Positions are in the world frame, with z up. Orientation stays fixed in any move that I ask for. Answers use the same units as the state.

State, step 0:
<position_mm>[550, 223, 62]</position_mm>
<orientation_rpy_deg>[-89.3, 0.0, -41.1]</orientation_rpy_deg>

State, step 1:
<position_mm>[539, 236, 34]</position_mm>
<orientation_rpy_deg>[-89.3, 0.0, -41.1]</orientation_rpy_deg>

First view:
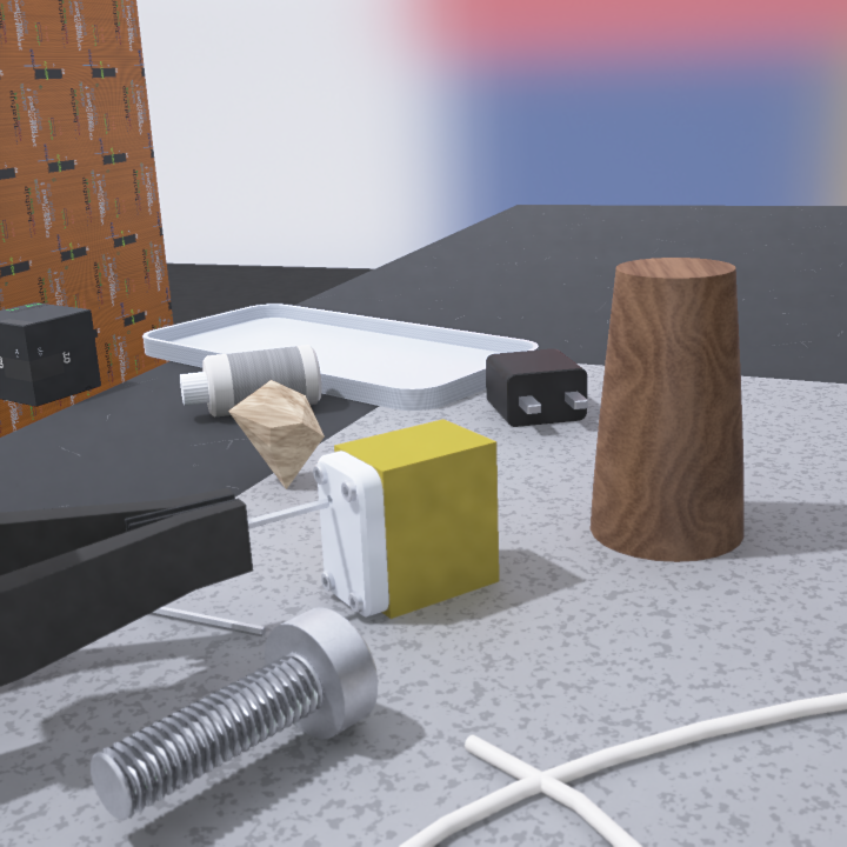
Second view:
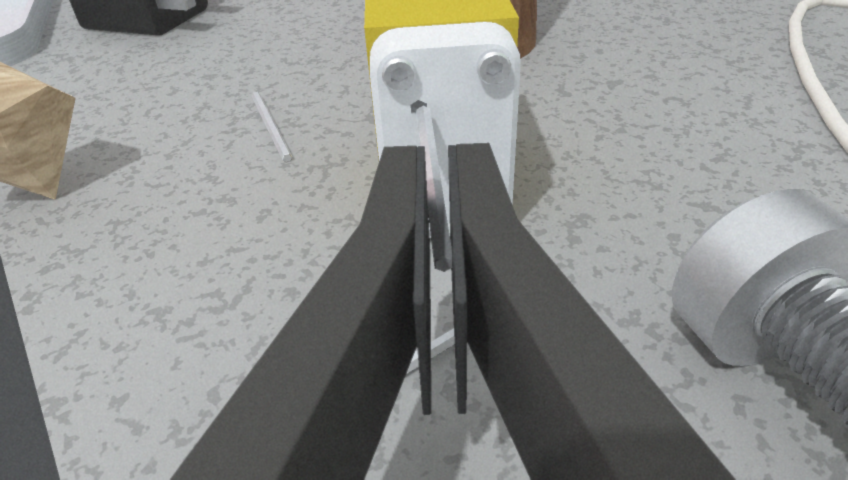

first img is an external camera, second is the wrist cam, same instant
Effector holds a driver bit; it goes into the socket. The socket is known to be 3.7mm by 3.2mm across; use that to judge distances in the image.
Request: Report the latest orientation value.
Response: [-89.3, 0.0, -41.1]
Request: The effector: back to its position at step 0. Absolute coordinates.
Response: [550, 223, 62]
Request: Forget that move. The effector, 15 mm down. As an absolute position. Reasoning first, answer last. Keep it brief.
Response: Now at [539, 236, 34]
Move by [0, 0, -15]
x: 539 + 0 = 539
y: 236 + 0 = 236
z: 34 - 15 = 19
=> [539, 236, 19]
